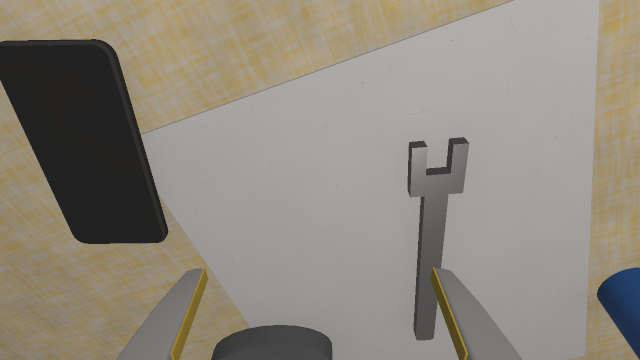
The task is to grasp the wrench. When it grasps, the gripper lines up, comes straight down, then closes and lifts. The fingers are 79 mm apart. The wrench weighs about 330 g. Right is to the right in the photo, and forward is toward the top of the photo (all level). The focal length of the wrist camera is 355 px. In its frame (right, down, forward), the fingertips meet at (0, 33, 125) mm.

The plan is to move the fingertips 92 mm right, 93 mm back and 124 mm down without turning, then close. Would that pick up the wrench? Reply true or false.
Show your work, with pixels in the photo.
Open fingertips: (385, 243) and (485, 243)
Their height above the table: 14 mm
Way in: clear.
Between the pads: nothing. They close 4 mm short of it.
Answer: false
